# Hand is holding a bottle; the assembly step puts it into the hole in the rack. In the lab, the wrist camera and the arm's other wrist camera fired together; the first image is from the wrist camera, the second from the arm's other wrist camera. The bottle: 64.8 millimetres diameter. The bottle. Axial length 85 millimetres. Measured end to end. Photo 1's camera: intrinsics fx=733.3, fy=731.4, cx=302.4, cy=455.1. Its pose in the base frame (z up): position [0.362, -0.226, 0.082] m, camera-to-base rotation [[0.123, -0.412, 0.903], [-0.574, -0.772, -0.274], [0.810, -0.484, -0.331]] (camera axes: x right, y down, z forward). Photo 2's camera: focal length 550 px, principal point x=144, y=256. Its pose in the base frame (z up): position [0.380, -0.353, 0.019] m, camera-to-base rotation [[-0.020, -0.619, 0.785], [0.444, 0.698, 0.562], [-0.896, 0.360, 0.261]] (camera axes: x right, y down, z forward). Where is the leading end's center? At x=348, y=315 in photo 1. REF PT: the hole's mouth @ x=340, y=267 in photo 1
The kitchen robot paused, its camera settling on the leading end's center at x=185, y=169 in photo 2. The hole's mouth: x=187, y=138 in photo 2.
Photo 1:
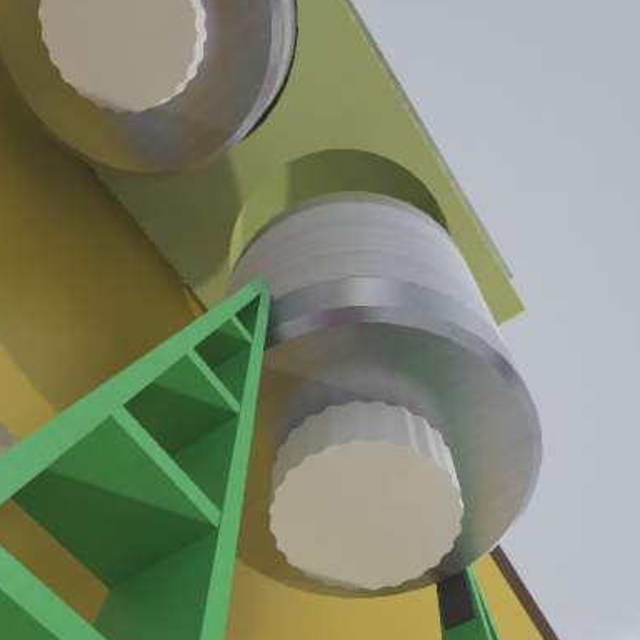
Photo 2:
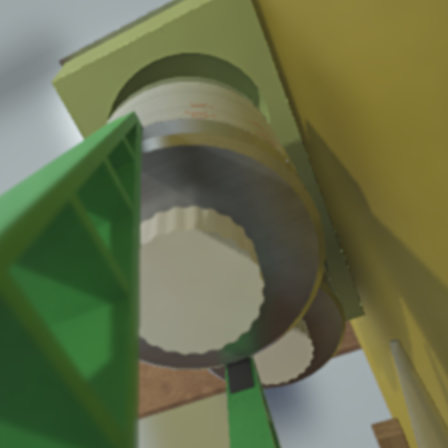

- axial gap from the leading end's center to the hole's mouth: 38 mm
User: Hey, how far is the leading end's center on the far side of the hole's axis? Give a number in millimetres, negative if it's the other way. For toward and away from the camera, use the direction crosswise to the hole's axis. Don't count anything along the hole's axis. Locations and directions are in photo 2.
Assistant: -2
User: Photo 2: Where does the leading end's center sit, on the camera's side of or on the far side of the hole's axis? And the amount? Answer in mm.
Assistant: 2 mm to the camera's side
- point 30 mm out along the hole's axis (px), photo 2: x=190, y=165
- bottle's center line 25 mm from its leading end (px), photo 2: x=186, y=195
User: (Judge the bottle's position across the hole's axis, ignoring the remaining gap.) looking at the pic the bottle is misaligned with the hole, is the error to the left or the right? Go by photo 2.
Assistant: to the left
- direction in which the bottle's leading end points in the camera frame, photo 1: [0.02, -0.56, 0.83]
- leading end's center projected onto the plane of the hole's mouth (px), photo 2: x=183, y=134
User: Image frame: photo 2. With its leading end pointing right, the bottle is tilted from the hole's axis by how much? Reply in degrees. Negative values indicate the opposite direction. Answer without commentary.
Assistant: +1
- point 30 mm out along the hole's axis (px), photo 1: x=340, y=300
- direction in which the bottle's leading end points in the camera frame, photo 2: [0.06, -0.46, 0.88]
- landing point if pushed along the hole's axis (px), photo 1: x=346, y=271
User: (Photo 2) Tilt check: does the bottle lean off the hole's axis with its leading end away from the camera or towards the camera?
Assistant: away
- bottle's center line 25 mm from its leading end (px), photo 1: x=351, y=358
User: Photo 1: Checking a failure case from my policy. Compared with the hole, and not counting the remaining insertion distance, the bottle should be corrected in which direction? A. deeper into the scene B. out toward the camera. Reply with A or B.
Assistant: B
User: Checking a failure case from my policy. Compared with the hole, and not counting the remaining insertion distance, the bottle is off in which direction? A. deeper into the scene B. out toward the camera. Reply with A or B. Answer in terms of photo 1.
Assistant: A
